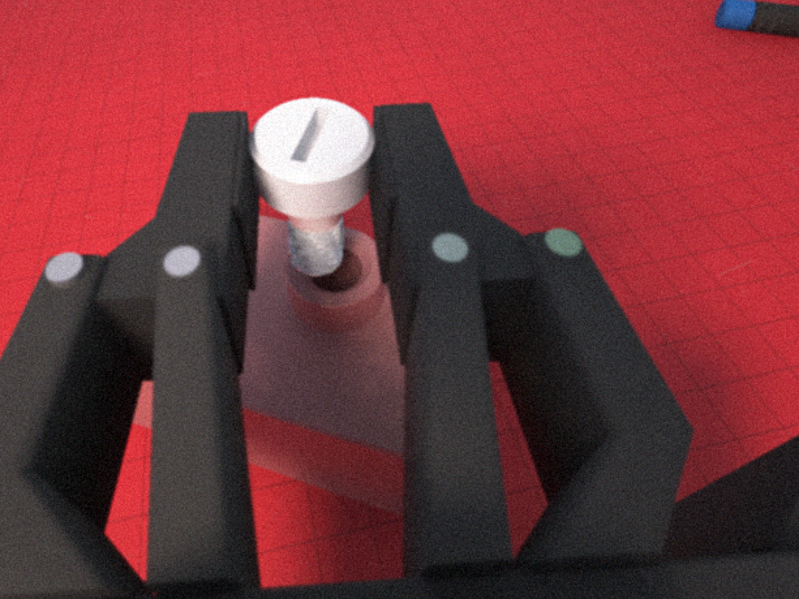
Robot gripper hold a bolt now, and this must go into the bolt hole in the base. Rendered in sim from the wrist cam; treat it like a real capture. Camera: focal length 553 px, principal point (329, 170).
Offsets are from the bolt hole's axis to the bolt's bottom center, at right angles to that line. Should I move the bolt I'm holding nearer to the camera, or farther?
I should move it nearer.
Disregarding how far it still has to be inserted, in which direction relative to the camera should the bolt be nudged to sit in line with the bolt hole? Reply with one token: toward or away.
toward
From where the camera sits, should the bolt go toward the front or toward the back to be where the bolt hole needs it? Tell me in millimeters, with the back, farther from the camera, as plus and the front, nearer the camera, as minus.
-1.0 mm
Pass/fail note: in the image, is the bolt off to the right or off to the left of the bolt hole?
Off to the left
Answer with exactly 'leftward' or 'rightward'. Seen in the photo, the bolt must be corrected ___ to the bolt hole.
rightward
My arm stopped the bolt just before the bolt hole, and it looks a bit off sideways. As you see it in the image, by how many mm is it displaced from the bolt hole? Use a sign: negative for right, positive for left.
+3.8 mm
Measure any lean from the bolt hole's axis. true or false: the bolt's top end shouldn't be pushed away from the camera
false
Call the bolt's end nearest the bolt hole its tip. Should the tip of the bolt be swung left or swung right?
It should be swung right.
